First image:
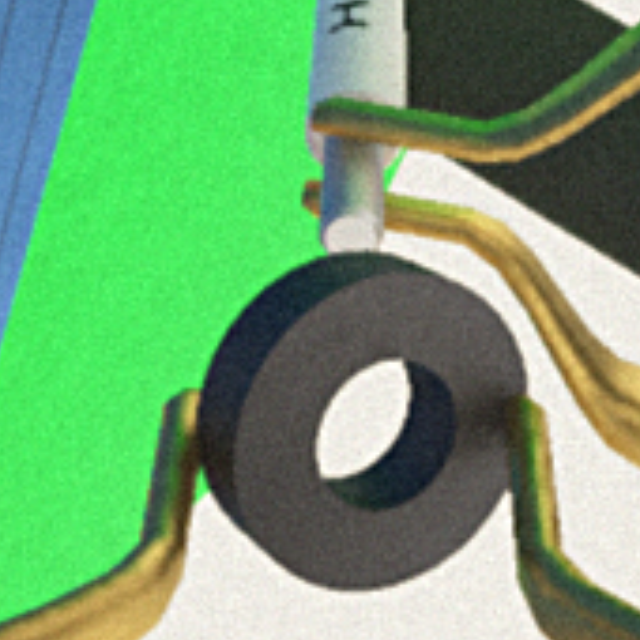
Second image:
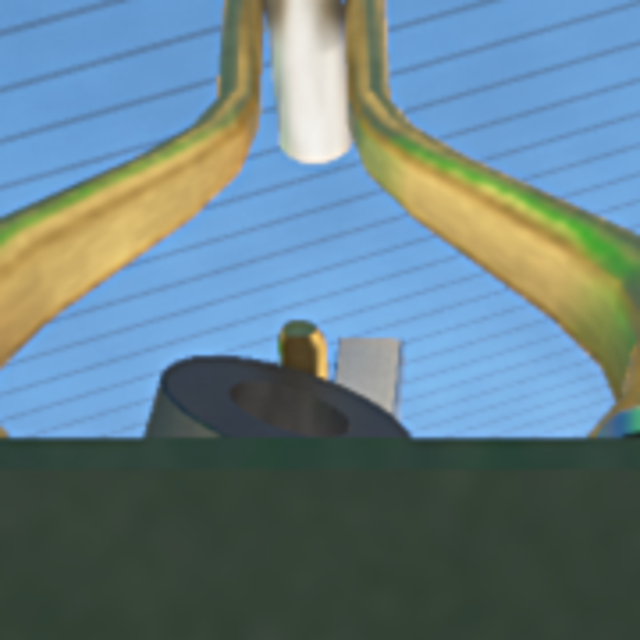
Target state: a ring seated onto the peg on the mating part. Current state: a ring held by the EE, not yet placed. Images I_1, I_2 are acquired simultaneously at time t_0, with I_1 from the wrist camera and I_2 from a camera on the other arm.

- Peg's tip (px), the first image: [350, 238]
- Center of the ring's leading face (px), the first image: [342, 405]
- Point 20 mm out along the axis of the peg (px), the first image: [345, 360]
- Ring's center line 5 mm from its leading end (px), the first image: [371, 425]
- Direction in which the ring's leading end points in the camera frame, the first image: [-0.47, -0.29, 0.83]
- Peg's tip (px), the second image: [317, 145]
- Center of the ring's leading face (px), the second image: [289, 408]
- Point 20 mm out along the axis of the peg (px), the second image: [332, 313]
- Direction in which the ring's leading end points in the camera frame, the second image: [0.28, -0.96, -0.03]
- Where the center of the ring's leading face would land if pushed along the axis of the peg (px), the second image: [260, 144]
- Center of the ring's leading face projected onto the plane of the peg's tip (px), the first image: [350, 194]
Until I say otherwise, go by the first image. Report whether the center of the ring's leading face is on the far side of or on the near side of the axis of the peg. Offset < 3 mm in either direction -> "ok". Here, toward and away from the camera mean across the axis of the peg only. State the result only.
Near side
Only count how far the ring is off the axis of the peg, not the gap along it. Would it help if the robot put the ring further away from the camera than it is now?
Yes
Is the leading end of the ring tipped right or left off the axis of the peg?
Left
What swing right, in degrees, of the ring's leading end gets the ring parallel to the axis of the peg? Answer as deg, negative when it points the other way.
29
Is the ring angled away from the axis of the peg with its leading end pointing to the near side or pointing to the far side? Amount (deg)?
Far side, 20°
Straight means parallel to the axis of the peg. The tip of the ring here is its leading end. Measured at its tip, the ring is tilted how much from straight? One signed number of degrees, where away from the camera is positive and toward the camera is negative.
+20°
